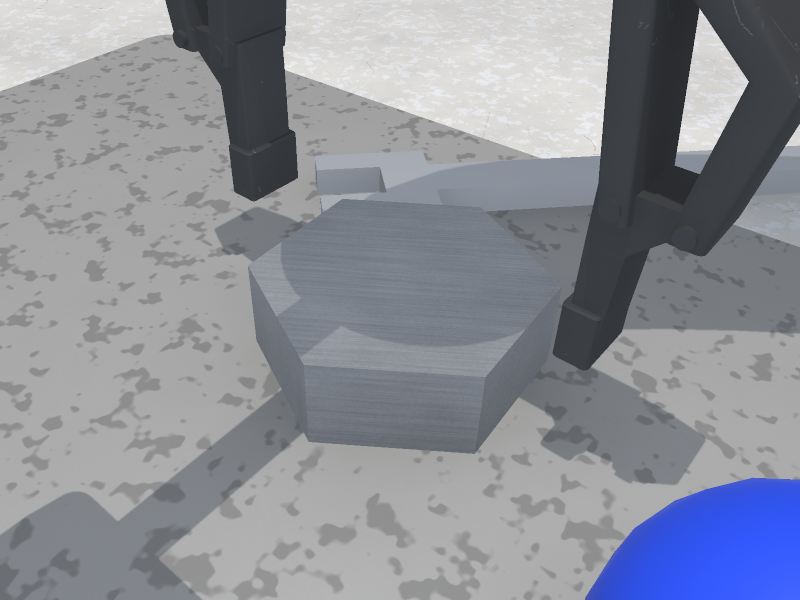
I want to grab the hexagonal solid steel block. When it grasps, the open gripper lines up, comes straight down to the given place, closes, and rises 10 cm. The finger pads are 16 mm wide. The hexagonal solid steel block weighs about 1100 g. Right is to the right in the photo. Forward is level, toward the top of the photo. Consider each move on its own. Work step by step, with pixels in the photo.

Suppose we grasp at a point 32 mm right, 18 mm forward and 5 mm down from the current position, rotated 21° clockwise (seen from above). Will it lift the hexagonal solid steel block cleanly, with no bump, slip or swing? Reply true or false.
Open fingertips: [426, 158] and [637, 331]
Their height above the table: 31 mm
Way in: clear.
Between the pads: nothing. They close 3 mm short of it.
Answer: false

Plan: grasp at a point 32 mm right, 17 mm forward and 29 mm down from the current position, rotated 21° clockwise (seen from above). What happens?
Open fingertips: [423, 221] and [617, 402]
Their height above the table: 7 mm
Way in: a finger hits the wrench at [391, 209].
Answer: A finger hits the wrench on the way in.
